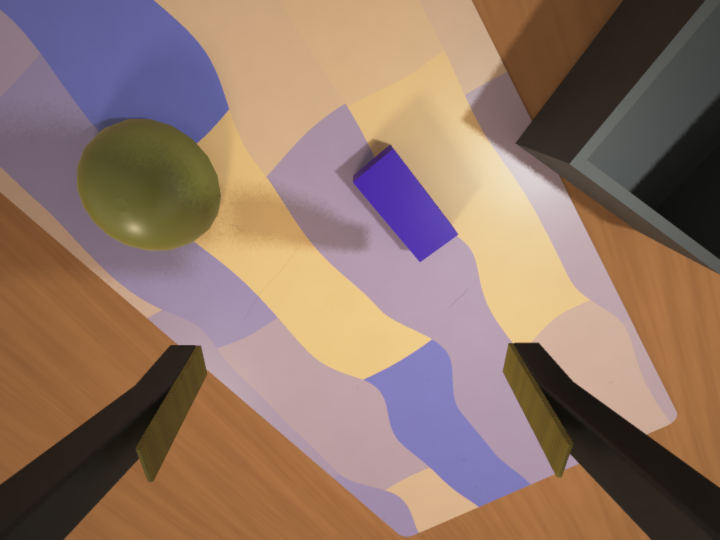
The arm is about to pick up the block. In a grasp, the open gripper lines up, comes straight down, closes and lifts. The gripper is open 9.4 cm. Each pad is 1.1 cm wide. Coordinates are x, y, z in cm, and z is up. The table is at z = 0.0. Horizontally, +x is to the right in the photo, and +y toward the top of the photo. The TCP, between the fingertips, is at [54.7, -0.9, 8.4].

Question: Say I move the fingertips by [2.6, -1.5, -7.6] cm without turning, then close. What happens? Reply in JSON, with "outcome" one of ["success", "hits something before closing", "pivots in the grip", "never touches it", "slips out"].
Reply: {"outcome": "never touches it"}

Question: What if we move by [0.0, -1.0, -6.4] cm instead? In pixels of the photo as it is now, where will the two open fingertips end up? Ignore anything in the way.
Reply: [255, 288] and [454, 287]

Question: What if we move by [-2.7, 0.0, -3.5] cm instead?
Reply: [167, 302] and [406, 300]

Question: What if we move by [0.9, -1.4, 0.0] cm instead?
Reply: [239, 393] and [524, 391]

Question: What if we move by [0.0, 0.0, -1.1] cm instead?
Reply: [216, 337] and [493, 335]
